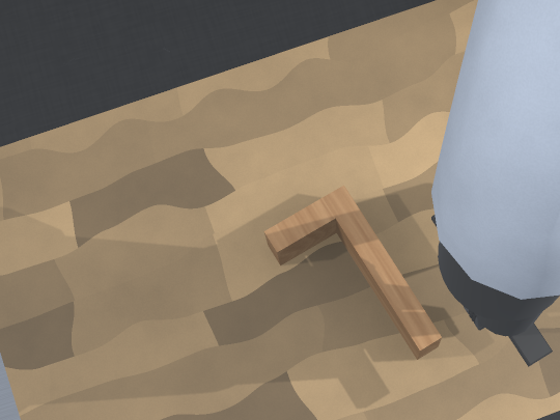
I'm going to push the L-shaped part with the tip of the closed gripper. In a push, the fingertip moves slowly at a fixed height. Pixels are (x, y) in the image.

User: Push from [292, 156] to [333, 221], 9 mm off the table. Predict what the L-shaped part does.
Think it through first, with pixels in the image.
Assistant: In the image, it goes mostly down.
The center of mass is at [359, 261].
The push's line passes through the center of mass.
Pushing down, through the center of mass, slides it with almost no turn.
Answer: It slides along with almost no turn.
